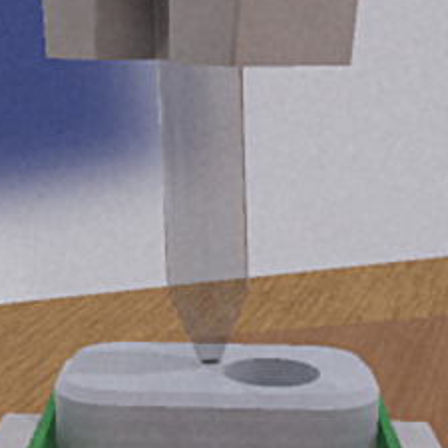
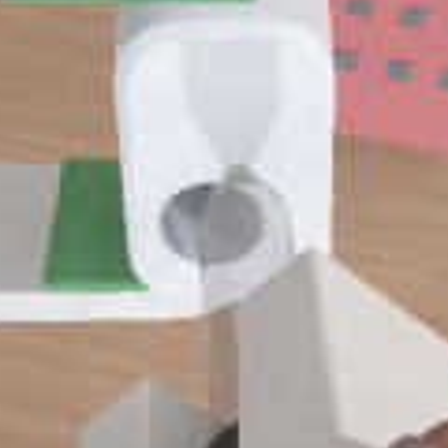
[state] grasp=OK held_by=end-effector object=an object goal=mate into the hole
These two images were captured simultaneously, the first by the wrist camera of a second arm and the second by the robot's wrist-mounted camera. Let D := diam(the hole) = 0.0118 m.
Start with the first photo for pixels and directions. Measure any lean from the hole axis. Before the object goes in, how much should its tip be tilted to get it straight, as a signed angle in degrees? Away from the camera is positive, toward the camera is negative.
+3.2°
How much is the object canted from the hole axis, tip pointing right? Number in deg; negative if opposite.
3.2
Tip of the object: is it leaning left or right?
Right.
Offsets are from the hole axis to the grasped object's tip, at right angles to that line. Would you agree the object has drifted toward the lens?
No
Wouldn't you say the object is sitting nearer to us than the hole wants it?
No
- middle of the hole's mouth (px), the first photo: [271, 371]
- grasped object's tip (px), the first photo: [210, 361]
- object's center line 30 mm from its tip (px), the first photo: [201, 109]
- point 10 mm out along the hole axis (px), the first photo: [274, 290]
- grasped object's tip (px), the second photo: [238, 172]
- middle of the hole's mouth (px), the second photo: [212, 224]
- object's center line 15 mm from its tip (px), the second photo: [247, 260]
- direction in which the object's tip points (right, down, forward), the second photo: [-0.06, -0.68, 0.73]
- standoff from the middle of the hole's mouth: 0 mm
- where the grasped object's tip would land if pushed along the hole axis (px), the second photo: [238, 171]
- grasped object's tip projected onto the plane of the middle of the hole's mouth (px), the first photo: [210, 363]
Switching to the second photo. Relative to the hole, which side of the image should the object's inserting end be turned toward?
Right
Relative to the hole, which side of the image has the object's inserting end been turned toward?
Left
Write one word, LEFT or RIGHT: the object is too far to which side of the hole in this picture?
RIGHT
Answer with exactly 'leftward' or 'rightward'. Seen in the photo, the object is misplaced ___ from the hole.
rightward
